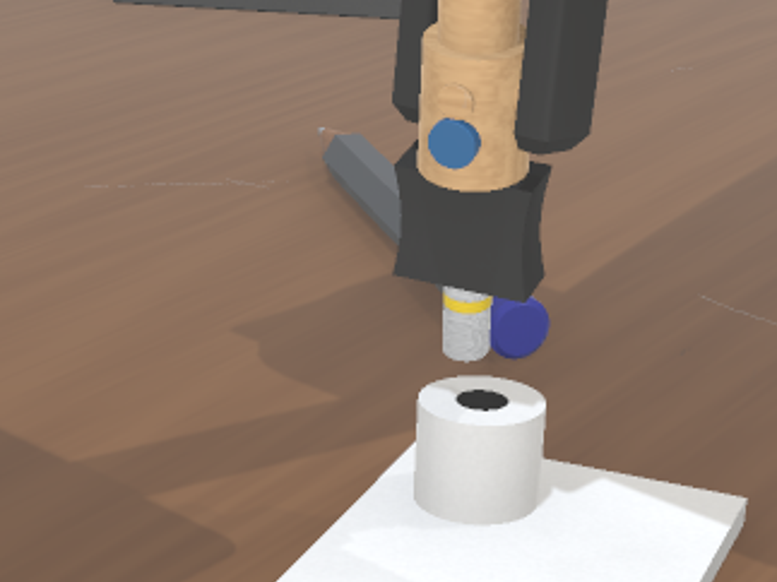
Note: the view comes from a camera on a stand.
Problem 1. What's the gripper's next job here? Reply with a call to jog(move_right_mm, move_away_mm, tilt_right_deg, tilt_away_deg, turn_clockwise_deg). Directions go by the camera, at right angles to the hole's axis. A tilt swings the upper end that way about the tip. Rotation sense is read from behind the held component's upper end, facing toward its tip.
jog(2.6, -2.4, 1, 11, 0)
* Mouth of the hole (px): (482, 400)
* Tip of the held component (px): (465, 349)
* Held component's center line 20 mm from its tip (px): (471, 211)
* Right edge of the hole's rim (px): (508, 401)
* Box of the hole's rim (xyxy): [455, 390, 508, 410]
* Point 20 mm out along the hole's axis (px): (492, 252)
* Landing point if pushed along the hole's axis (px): (462, 392)
